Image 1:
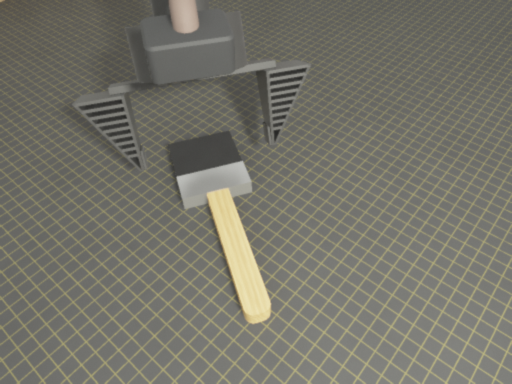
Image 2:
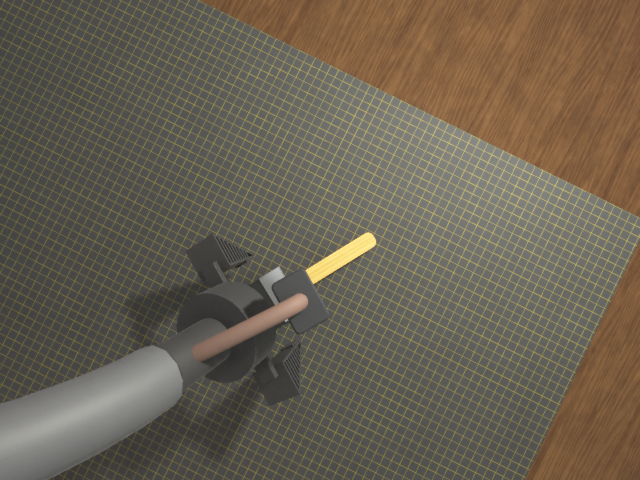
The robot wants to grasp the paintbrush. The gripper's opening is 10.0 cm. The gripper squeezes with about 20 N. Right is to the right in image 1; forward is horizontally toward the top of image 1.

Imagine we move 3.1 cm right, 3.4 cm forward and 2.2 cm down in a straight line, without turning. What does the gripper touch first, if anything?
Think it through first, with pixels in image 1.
Path of the gripper's tip: (208, 154) to (247, 145)
Height above the table: 3.1 cm to 0.9 cm
After 3.7 cm, a finger hits the paintbrush at (178, 156).
Answer: The paintbrush
